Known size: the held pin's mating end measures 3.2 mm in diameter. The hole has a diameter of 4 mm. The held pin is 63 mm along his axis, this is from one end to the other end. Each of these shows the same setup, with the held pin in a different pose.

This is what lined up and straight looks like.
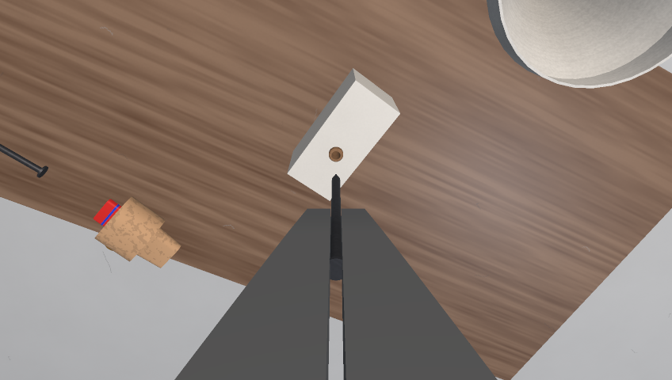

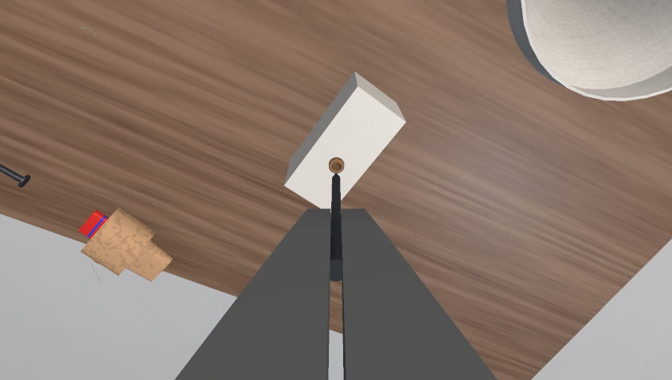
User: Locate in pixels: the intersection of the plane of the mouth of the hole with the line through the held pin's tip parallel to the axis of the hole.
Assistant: [336, 166]

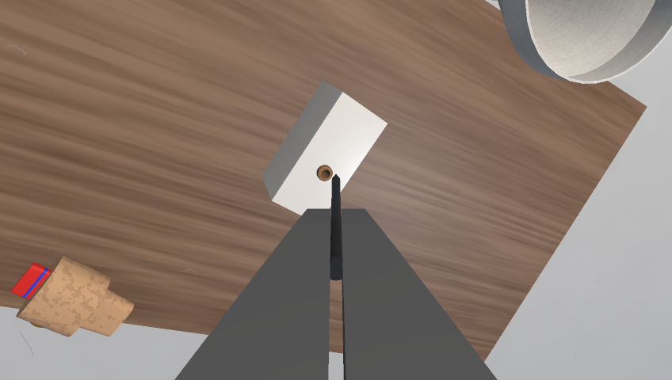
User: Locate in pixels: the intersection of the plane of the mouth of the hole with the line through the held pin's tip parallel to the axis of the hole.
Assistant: [332, 170]

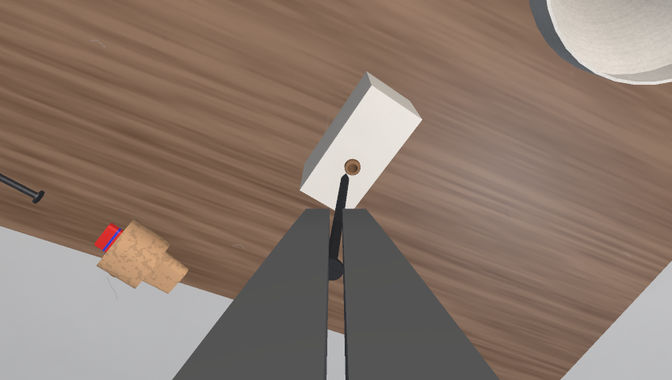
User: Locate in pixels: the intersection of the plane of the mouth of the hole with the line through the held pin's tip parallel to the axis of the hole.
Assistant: [345, 170]

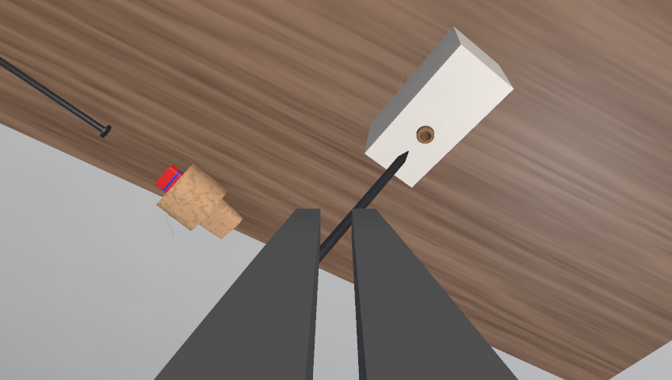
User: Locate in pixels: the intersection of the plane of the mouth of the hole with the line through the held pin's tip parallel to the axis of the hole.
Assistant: [408, 143]

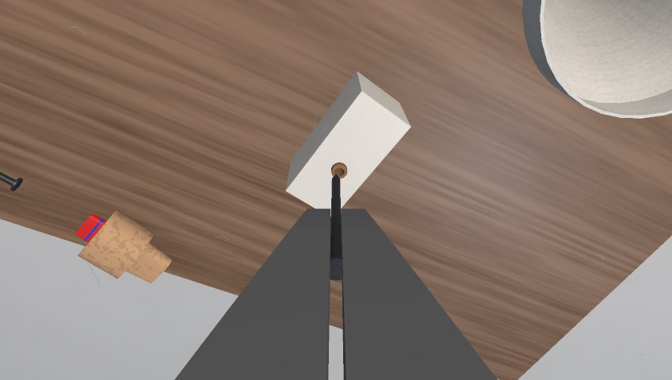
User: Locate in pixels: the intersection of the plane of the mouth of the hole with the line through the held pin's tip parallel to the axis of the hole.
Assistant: [335, 172]

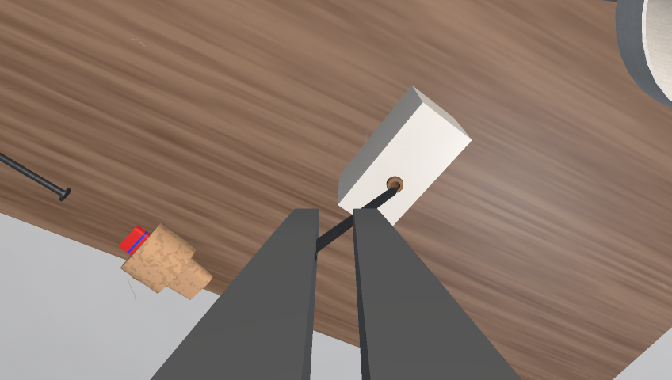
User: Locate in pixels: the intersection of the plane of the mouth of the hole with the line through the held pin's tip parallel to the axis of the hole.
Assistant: [397, 187]
